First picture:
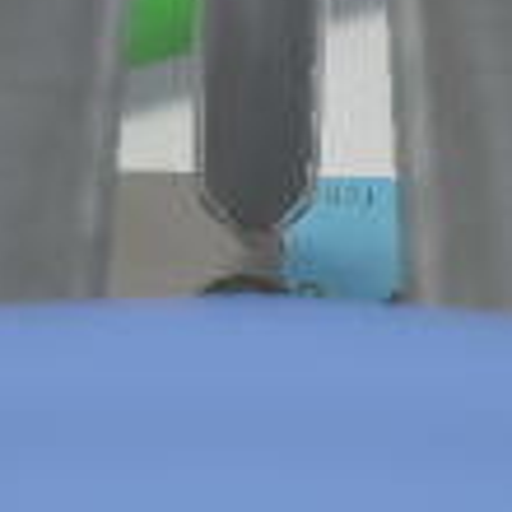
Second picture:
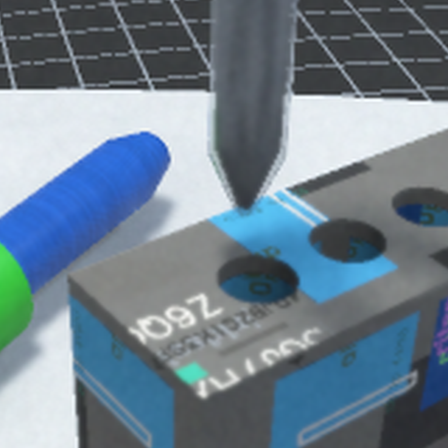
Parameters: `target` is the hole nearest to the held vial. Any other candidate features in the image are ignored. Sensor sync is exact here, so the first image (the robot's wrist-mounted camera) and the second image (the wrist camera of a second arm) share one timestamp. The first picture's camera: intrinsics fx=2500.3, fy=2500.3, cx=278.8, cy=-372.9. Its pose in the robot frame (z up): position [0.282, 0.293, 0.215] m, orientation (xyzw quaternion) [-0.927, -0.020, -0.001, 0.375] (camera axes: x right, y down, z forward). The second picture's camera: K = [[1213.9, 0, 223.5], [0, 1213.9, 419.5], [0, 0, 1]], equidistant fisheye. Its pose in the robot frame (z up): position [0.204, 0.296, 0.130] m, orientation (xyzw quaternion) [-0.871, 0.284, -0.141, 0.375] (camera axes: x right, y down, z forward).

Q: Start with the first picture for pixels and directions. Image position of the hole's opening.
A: x=242, y=333
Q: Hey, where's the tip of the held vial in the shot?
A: x=255, y=236
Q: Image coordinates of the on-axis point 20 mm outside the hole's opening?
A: x=244, y=189
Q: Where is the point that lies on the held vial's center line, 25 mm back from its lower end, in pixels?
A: x=259, y=38
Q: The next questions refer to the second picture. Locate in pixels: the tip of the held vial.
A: x=244, y=211
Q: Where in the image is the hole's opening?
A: x=257, y=278
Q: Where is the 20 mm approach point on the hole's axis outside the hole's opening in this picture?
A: x=267, y=128
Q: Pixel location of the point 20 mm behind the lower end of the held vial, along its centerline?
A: x=252, y=55
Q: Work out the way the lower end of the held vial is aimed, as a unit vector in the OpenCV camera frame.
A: [-0.03, 0.73, 0.68]
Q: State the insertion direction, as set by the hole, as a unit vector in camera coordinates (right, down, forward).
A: [-0.03, 0.73, 0.68]
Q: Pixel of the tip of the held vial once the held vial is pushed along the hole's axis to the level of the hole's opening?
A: x=241, y=260
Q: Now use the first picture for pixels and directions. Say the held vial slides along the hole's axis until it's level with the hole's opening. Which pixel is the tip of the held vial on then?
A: x=254, y=284
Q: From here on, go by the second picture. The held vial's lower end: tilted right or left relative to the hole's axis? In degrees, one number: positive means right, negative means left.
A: 0
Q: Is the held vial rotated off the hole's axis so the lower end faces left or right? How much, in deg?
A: 0°
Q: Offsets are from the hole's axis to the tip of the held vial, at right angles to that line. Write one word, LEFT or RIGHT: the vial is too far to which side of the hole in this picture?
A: LEFT
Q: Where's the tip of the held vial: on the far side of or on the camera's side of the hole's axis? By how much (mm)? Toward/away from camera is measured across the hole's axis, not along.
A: far side, 3.6 mm
